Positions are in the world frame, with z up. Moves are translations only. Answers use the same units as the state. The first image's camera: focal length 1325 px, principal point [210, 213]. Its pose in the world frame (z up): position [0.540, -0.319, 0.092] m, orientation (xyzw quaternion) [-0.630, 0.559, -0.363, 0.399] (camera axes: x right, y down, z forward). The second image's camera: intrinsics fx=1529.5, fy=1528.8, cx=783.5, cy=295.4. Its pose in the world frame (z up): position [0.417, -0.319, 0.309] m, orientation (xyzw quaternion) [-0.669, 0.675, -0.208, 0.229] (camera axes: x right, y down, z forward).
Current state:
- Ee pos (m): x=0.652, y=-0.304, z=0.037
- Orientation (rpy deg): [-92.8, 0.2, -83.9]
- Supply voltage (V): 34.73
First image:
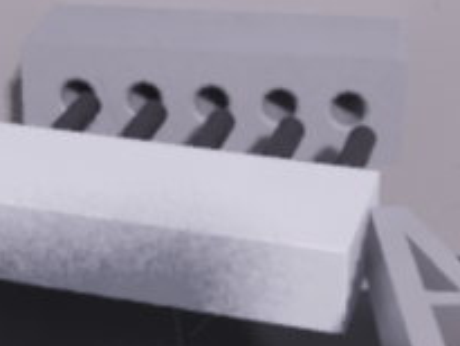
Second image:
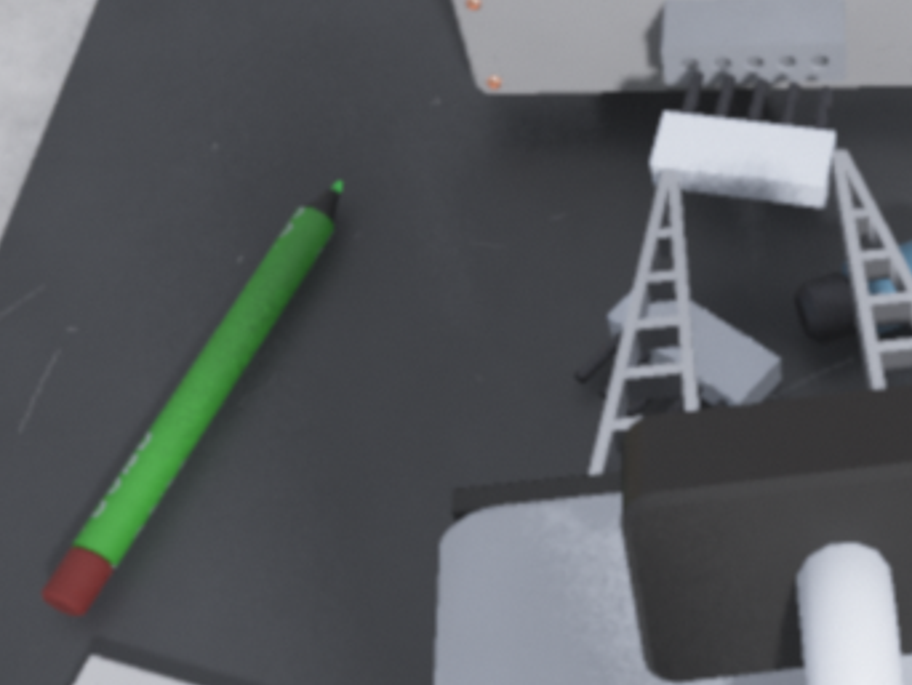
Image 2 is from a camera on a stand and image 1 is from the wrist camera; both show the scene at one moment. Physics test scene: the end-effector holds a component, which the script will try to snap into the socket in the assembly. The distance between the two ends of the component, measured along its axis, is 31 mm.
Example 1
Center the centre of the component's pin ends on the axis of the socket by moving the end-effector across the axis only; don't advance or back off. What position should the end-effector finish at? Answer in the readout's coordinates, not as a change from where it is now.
x=0.652, y=-0.302, z=0.036
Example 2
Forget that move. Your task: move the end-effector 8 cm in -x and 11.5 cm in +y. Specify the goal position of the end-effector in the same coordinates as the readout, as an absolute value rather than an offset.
x=0.572, y=-0.189, z=0.037
